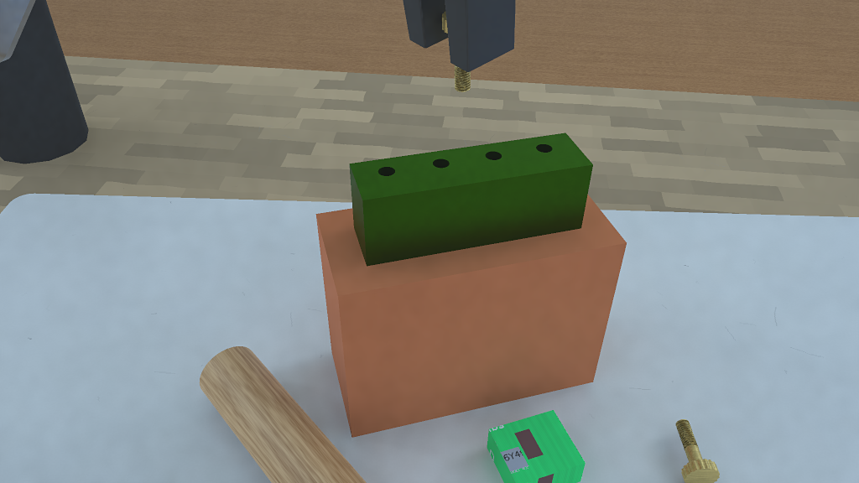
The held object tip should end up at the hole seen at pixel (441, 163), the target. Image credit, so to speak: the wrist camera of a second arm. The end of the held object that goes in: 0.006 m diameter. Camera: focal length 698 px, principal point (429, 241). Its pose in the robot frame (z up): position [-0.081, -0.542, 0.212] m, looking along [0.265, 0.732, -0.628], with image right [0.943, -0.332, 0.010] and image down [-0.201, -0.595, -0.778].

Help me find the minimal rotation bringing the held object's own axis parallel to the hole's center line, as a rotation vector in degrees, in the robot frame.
[0, 2, 0]

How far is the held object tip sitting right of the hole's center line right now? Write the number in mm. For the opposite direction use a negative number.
7

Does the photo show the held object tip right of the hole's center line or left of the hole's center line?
right

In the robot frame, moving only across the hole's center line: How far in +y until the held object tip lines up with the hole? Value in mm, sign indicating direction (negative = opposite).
-2

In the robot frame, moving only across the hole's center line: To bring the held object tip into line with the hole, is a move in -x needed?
yes

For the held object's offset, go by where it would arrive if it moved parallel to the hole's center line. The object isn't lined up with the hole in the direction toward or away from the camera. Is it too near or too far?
Too far

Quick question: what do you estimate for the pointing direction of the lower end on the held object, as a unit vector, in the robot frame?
[0.04, 0.01, -1.00]

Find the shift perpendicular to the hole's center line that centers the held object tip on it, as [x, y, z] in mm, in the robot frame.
[-8.6, -2.4, 0.0]

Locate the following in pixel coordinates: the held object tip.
(462, 88)

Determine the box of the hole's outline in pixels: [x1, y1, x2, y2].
[432, 158, 449, 167]

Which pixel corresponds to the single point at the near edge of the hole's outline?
(440, 167)

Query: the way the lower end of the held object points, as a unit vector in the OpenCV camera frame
[0.03, 0.77, 0.64]

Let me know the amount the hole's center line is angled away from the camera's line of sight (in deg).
57.5°

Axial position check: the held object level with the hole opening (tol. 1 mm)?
no

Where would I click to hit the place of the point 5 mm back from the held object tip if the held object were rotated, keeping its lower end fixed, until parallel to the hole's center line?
(463, 75)

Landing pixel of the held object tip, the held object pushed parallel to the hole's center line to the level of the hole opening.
(459, 156)

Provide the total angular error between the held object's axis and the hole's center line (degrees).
2.4°
